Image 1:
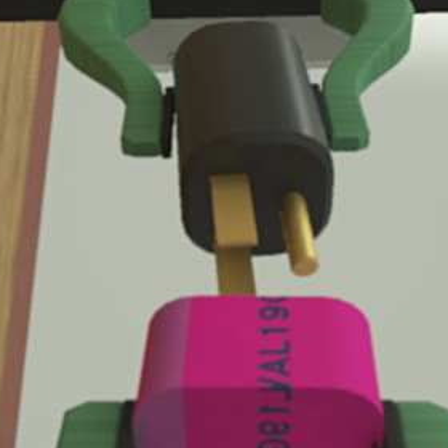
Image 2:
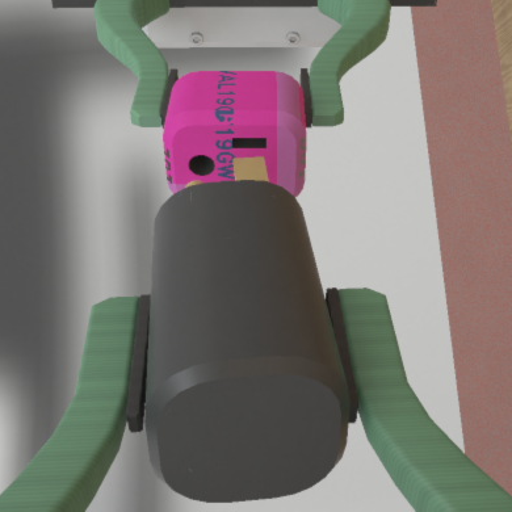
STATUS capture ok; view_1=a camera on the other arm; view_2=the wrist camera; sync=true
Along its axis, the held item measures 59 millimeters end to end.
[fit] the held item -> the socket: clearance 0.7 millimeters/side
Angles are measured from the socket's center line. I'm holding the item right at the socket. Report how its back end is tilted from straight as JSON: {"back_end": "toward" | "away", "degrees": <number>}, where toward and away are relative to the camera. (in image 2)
{"back_end": "toward", "degrees": 5.0}

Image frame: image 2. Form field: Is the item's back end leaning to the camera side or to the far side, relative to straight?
The back end leans 5.0° to the camera side.

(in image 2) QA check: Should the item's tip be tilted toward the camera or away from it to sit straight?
The tip should be tilted 5.0° toward the camera.

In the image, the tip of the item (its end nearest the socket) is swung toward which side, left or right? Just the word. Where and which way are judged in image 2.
left

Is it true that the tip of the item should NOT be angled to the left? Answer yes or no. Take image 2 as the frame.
yes

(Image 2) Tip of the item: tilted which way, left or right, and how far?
6.0° to the left

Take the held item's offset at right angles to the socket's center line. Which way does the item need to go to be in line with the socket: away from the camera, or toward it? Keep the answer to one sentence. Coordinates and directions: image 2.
It needs to go away from the camera.

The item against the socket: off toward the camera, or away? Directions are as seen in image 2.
toward the camera
